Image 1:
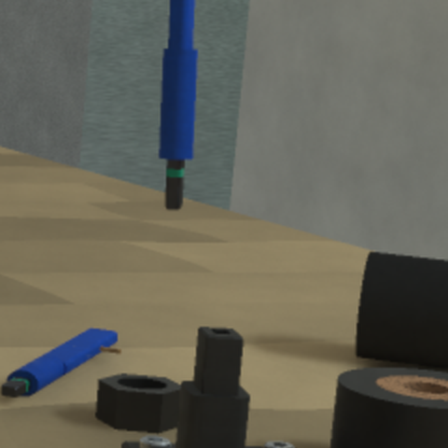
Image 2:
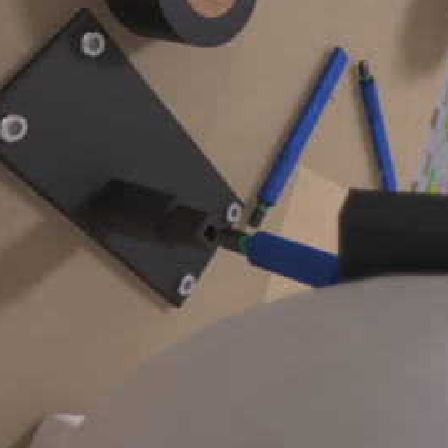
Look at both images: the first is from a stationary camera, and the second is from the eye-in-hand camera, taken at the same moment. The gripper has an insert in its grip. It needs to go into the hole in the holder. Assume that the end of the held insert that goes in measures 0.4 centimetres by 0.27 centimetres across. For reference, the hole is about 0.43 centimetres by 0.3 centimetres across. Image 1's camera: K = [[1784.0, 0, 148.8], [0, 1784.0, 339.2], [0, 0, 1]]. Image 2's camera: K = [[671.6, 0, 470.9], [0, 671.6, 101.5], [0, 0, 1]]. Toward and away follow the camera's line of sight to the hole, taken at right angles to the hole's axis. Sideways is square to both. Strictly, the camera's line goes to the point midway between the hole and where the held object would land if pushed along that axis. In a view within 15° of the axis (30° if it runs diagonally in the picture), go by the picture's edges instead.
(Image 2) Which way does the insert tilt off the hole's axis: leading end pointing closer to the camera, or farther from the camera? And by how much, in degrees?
Farther, 2°
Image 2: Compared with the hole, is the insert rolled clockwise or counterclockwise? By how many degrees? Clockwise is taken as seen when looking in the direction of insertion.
Can't tell exactly from this view: somewhere between 42° clockwise and 9° clockwise. I'd look again from closer, or from another side.
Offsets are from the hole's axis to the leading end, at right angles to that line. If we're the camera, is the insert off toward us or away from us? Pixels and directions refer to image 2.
toward us
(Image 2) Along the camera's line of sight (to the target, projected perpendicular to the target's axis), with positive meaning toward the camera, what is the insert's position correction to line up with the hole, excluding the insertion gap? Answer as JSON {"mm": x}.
{"mm": -20}
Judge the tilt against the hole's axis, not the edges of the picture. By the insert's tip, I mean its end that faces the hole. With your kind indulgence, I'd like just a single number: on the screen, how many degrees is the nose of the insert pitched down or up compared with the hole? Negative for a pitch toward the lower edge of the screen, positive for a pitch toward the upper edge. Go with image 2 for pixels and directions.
+2°
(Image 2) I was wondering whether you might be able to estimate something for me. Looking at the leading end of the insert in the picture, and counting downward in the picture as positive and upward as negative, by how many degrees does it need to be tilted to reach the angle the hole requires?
+2°
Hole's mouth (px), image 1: (221, 331)
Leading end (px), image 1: (173, 209)
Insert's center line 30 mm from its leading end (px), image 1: (180, 38)
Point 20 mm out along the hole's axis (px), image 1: (232, 215)
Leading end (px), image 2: (221, 236)
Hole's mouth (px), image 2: (211, 233)
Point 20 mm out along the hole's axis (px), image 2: (282, 254)
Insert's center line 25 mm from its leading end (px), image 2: (326, 271)
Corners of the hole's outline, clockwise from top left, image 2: (210, 223), (219, 232), (211, 243), (203, 234)
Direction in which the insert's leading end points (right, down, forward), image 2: [-0.90, -0.18, 0.39]
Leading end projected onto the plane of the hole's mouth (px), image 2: (152, 215)
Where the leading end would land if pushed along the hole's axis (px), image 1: (164, 308)
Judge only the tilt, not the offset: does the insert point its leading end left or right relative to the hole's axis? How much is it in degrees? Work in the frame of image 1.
Right, 3°
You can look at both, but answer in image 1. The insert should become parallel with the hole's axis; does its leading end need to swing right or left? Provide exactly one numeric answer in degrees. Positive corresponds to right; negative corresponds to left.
-3
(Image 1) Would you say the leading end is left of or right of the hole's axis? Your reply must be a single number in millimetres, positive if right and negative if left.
-10
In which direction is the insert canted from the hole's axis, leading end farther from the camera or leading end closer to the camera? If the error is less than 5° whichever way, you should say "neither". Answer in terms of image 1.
neither
